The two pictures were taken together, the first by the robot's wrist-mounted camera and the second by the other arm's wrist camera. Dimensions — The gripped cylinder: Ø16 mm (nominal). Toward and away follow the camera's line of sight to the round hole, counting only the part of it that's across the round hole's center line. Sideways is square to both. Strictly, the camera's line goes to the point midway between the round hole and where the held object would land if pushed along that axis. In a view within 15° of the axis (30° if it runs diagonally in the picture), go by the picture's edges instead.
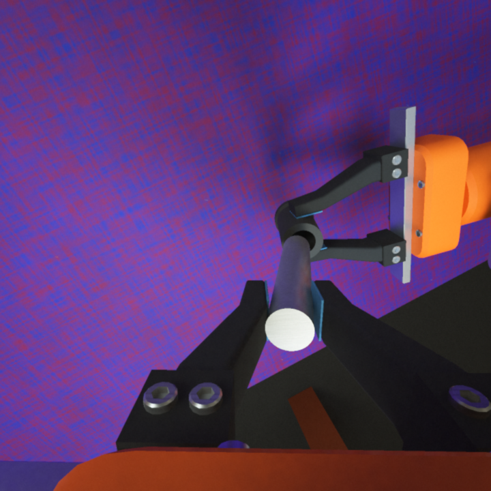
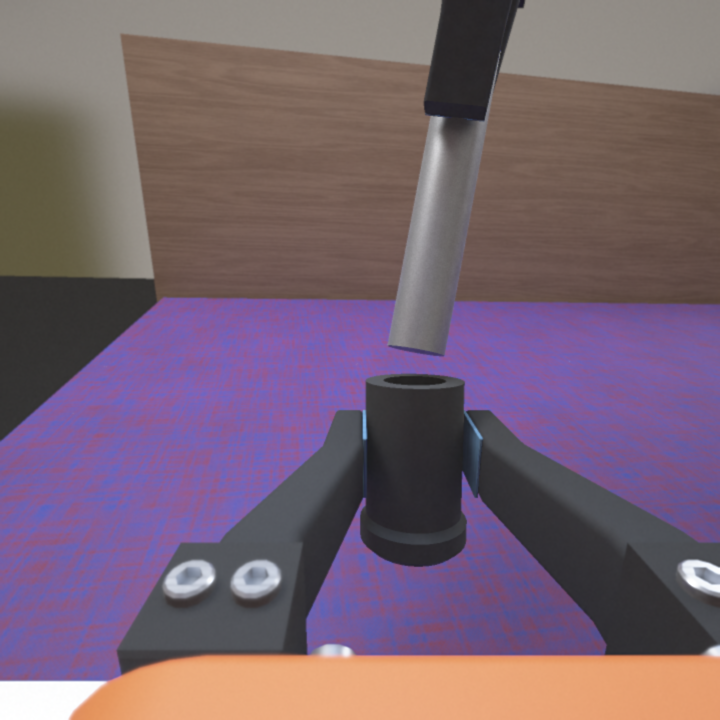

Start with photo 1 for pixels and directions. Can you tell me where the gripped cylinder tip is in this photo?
(296, 248)
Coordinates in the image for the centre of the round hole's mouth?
(302, 242)
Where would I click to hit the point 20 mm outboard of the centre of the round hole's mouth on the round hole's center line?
(307, 257)
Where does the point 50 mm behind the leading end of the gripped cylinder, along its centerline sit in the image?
(293, 282)
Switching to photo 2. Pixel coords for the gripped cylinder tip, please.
(415, 350)
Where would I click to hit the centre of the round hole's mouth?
(414, 380)
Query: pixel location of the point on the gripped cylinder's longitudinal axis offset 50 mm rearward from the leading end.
(448, 177)
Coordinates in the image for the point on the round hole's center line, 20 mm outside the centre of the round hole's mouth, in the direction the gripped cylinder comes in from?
(415, 305)
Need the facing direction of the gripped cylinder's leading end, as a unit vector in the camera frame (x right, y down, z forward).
[-0.19, 0.98, -0.03]
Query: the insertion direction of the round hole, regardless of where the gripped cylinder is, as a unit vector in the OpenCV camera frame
[0.00, 0.99, 0.10]
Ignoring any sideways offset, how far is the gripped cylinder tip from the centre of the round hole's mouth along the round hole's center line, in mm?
8 mm
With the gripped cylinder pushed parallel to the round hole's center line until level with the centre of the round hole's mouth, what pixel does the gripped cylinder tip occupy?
(415, 377)
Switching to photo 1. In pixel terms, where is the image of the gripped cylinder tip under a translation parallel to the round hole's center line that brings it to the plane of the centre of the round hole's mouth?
(294, 242)
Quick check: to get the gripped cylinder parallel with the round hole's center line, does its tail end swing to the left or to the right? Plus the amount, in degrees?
right, 6°
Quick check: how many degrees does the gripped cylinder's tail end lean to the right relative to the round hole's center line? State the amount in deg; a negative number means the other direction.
-6
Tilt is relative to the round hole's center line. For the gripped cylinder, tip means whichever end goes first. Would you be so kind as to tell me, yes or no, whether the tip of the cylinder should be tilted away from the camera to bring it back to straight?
No
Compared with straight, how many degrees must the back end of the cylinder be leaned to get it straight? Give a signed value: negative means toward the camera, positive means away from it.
+12°
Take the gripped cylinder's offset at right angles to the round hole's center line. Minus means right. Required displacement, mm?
-5 mm
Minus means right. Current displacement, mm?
5 mm
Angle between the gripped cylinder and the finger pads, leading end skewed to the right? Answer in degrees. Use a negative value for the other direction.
10
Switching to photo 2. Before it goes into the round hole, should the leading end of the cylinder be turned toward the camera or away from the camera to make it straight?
away
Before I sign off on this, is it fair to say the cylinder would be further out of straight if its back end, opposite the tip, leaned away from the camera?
Yes
